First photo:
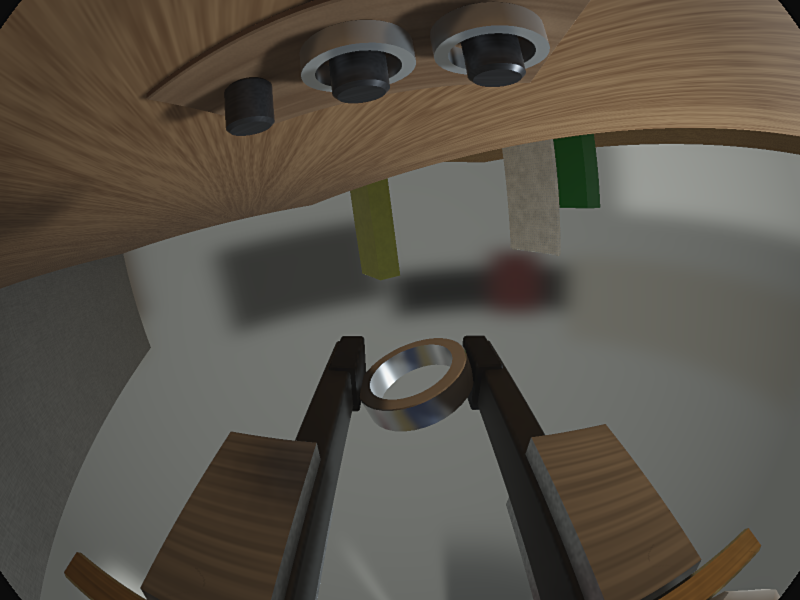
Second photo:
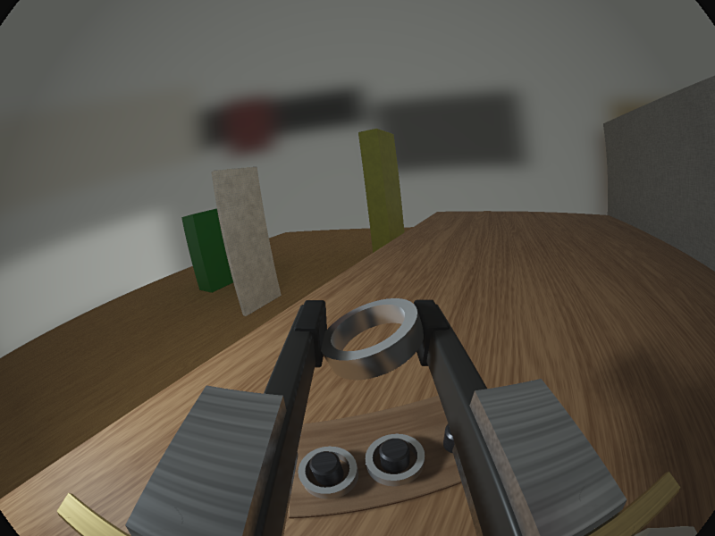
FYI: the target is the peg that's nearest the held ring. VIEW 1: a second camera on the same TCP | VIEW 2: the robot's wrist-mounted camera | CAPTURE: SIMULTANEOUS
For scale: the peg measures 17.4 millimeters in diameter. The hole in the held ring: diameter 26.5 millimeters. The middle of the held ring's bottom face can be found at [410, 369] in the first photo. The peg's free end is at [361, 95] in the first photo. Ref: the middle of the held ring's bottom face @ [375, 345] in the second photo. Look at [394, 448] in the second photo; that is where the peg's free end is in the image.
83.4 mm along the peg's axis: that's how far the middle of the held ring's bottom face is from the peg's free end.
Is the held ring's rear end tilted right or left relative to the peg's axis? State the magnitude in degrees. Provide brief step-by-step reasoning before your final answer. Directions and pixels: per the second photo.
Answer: Leading end at [375, 345]
10 mm back along its center line: [365, 322]
If it were straight, that would be at [373, 320]
The difference has a component of 7.9 px left
At about 3.02 px/mm, that's 7.9 / 3.02 = 2.6 mm
Its rear end leans asin(2.6 / 10) = 15° that way, so its leading end points right
Answer: left, 15°
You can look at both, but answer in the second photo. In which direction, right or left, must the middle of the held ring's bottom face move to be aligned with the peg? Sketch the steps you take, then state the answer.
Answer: Leading end at [375, 345], peg at [394, 448]
Gap along the axis ≈ 83.4 mm
Pushed straight on, it lands at [388, 466]
Its miss has a component of 7.1 px left
Scale that way ≈ 1.82 px/mm
Offset = 7.1 / 1.82 = 3.9 mm
Answer: right
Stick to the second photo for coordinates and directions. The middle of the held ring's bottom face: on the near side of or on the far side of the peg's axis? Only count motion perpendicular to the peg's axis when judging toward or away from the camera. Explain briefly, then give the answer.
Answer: The second photo: leading end at [375, 345], peg at [394, 448]
The first photo: leading end at [410, 369], peg at [361, 95]
Let g be the gap along the axis, d the offset away from the second photo's camera, and s the offset to the right in the second photo
s ≈ -3.9 mm
In the second photo it looks 35.8 mm out along the axis: 0.55 g + 0.83 d + 0.02 s = 35.8
In the first photo it looks 72.9 mm out along the axis: 0.93 g + 0.37 d + 0.02 s = 72.9
Solving: g = 83.2 mm, d = -11.9 mm
Answer: near side
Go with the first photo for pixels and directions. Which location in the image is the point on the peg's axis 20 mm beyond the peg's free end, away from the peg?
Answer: [369, 155]
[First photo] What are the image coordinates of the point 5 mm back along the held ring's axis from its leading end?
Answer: [416, 382]
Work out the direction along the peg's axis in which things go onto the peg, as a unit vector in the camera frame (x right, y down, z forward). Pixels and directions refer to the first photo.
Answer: [-0.12, -0.94, -0.31]
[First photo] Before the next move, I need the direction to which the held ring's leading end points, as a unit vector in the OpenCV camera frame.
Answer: [-0.38, -0.88, -0.30]
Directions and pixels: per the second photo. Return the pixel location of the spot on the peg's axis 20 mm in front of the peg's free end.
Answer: [393, 428]
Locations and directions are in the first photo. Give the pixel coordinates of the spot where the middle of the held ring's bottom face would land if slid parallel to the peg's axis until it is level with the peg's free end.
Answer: [371, 77]
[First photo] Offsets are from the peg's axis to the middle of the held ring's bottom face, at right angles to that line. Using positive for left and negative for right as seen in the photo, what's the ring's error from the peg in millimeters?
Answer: -3.4 mm
